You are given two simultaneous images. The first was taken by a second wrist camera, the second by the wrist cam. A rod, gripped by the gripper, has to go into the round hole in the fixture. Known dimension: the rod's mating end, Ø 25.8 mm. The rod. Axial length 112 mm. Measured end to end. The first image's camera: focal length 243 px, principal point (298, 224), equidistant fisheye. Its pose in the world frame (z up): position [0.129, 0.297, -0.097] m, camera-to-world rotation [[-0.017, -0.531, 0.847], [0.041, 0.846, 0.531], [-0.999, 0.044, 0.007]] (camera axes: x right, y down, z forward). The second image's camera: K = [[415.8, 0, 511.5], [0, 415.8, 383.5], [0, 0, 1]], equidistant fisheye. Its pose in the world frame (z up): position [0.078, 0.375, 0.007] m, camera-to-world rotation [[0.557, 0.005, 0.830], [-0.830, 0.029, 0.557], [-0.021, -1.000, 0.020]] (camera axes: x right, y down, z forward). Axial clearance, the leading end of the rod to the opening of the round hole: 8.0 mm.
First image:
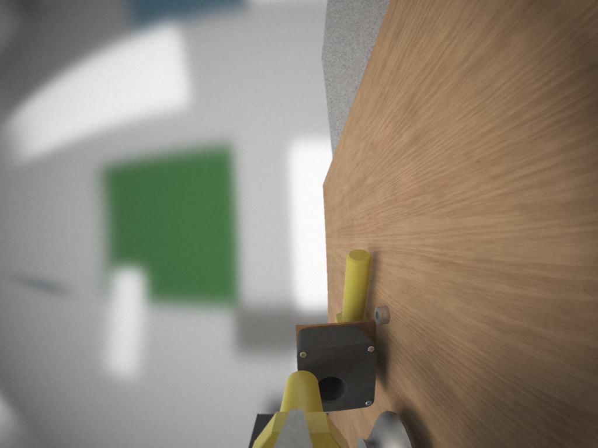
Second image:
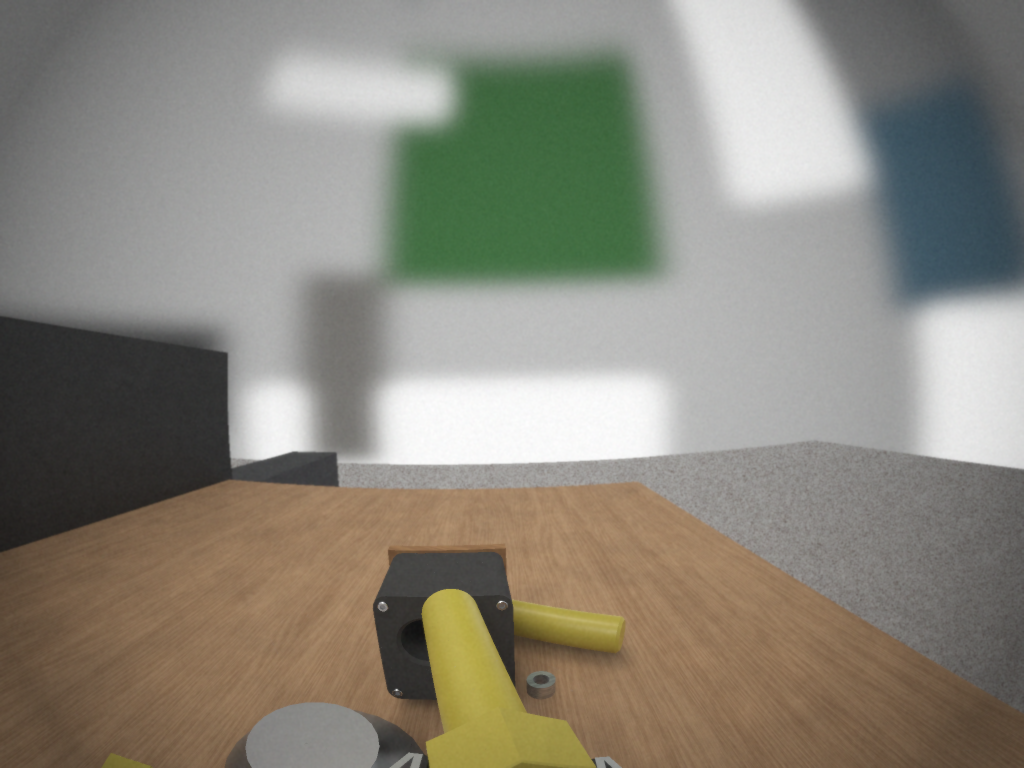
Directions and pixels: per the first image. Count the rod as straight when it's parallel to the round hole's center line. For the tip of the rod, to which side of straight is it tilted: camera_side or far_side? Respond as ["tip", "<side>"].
["tip", "far_side"]
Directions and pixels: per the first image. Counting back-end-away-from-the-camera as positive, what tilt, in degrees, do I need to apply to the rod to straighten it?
9.8 degrees
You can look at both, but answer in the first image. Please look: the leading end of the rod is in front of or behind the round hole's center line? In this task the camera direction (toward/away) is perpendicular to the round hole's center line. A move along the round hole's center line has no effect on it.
in front
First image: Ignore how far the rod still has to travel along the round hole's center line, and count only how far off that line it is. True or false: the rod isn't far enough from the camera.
True
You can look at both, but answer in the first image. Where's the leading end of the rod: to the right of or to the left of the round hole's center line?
left
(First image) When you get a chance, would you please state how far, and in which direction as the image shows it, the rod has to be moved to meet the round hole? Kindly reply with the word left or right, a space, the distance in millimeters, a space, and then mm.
right 23.0 mm
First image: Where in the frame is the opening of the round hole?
(330, 390)
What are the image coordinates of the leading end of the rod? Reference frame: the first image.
(302, 383)
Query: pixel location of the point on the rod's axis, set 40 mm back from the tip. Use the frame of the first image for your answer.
(301, 402)
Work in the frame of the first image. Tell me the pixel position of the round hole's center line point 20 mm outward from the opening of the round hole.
(333, 402)
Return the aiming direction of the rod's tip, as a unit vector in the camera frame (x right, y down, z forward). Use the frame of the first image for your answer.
[0.02, 0.30, 0.95]
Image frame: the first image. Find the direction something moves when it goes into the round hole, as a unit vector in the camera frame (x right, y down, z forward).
[0.01, 0.13, 0.99]
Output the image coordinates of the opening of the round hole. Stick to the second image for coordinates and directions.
(426, 643)
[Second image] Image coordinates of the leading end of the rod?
(449, 611)
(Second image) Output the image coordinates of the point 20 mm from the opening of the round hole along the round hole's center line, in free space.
(423, 666)
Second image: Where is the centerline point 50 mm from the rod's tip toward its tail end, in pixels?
(469, 675)
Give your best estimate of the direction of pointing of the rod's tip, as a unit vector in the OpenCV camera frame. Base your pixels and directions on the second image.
[-0.27, 0.02, 0.96]
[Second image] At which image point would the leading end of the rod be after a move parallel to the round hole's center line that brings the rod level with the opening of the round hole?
(449, 603)
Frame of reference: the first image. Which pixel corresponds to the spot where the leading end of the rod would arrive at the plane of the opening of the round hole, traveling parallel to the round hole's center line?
(302, 379)
